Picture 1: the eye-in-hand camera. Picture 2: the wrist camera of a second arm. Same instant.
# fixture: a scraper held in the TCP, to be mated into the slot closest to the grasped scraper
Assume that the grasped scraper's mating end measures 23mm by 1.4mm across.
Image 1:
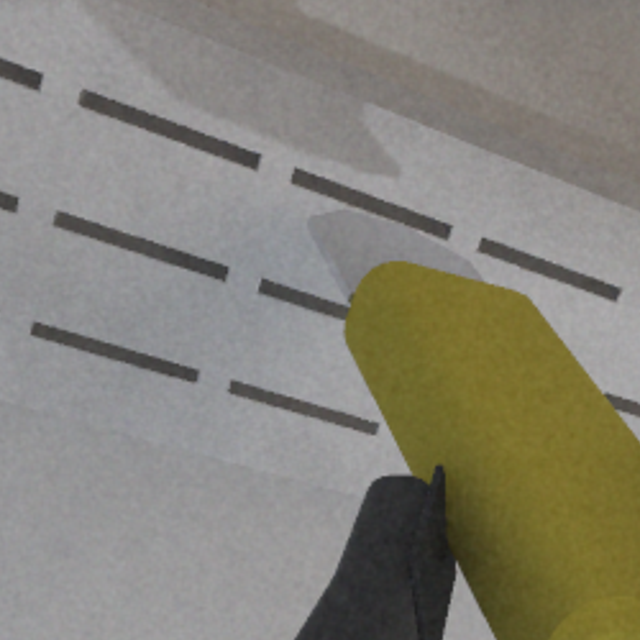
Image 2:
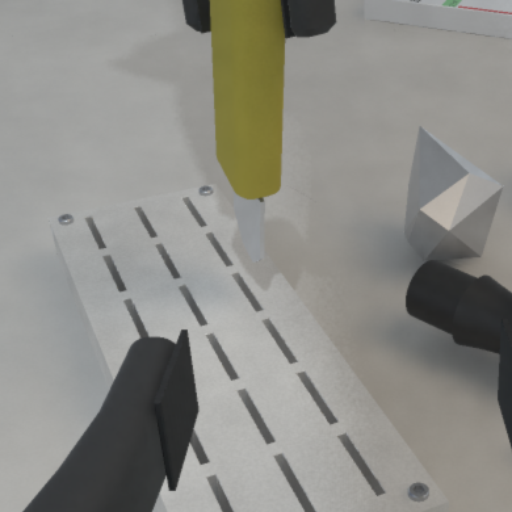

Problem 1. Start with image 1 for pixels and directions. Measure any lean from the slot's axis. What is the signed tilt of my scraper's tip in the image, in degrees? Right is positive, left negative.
-13°

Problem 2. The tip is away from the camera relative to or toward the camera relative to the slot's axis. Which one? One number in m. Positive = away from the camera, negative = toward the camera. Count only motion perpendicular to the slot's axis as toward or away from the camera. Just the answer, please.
-0.0021

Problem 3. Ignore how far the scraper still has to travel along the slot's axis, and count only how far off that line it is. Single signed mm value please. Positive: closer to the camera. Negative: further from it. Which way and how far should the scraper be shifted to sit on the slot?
-2.1

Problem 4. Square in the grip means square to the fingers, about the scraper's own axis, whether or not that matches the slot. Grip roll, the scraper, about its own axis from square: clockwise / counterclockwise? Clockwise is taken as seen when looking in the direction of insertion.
clockwise

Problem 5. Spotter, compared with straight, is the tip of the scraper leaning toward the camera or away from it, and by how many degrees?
Toward the camera, 5°

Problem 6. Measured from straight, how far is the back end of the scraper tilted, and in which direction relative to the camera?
5°, away from the camera

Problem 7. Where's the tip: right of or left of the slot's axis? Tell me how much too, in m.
0.0003 m right

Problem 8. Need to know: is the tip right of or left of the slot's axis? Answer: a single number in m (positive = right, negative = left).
0.0003

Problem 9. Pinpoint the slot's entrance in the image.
(373, 205)

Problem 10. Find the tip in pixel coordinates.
(376, 220)

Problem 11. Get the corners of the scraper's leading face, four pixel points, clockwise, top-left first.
(344, 208), (408, 226), (406, 231), (342, 213)

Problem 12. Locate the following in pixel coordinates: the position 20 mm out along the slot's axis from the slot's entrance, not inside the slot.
(375, 251)

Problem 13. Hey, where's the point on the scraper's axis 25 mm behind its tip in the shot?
(427, 300)

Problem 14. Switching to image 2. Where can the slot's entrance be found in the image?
(246, 291)

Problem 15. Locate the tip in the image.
(248, 252)

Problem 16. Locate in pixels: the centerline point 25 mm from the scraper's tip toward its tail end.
(248, 189)

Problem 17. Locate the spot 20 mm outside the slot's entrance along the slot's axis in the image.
(241, 236)

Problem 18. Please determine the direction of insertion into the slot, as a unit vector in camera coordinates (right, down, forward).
[-0.01, 0.76, 0.65]

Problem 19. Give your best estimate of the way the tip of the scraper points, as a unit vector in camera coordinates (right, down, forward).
[-0.12, 0.59, 0.80]

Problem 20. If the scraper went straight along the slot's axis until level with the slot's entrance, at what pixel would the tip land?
(252, 288)

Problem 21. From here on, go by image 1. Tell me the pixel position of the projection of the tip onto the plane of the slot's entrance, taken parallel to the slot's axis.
(374, 191)

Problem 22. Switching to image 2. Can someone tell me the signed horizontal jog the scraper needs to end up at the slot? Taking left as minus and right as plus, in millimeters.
-1.9 mm
